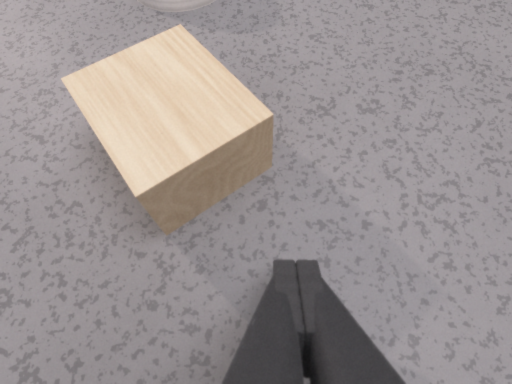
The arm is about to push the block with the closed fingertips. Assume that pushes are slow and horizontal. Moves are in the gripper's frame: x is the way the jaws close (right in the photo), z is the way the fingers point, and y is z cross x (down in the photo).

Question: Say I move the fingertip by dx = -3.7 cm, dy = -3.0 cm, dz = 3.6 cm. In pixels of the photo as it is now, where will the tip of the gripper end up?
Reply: (205, 168)

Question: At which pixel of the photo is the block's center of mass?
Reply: (173, 125)

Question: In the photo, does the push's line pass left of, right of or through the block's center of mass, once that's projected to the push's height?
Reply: Through it

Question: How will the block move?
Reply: It slides along with almost no turn.

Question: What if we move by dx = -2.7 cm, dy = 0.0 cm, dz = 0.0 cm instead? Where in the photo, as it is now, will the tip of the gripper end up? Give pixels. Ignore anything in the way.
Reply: (219, 278)
